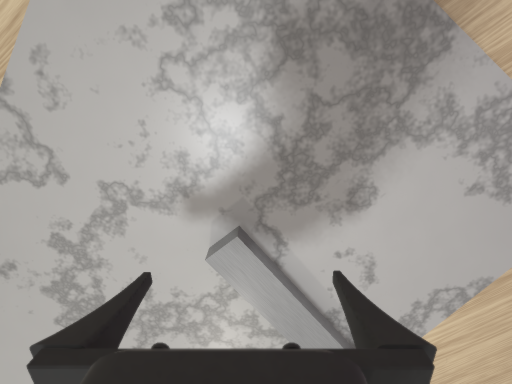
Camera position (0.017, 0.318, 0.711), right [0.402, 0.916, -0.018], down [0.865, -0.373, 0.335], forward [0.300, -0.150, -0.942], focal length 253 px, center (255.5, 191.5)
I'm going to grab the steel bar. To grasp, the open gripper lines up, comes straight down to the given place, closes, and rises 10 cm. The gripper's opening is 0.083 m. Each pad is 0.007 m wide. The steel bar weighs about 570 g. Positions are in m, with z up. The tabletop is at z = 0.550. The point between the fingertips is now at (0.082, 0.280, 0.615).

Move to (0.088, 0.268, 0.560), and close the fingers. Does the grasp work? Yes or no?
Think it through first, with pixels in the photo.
Open fingertips: (174, 236) and (296, 234)
Their height above the table: 0.010 m
Way in: clear.
The fingers overlap it by 0.006 m from their tips.
They meet a corner or a slope.
That's too steep for friction to hold.
Answer: No

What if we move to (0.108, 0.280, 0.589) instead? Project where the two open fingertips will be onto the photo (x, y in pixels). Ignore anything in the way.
(192, 282) and (334, 281)

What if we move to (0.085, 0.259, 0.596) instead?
(135, 270) and (286, 269)

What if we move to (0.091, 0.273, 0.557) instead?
(183, 235) and (303, 233)

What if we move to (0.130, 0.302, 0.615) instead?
(238, 336) and (404, 336)
